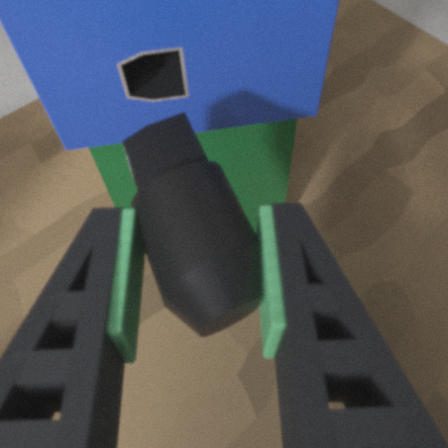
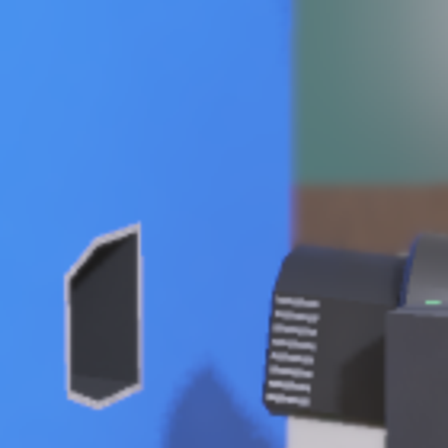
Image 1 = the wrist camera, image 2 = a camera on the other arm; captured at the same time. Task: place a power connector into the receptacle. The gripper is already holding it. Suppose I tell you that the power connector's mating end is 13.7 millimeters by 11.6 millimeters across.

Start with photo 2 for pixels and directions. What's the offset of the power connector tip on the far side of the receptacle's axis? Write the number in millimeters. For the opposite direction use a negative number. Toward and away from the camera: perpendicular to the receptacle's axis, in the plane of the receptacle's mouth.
-0.5

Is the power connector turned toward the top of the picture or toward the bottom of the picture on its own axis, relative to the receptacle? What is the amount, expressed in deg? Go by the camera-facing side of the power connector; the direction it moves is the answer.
Up, 2.6°

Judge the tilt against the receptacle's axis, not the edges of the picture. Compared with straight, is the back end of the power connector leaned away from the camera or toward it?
Away from the camera

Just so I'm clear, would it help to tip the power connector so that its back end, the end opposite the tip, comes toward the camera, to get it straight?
Yes
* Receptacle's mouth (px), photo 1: (154, 77)
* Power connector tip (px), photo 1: (156, 142)
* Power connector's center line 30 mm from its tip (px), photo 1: (226, 306)
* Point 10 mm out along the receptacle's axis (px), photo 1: (156, 115)
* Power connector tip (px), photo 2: (277, 333)
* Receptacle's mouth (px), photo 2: (104, 321)
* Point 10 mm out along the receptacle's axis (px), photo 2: (205, 333)
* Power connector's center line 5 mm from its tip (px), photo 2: (335, 340)
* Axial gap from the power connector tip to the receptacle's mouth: 17.0 mm
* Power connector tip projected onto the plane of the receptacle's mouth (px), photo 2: (102, 312)
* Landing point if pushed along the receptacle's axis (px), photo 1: (152, 74)
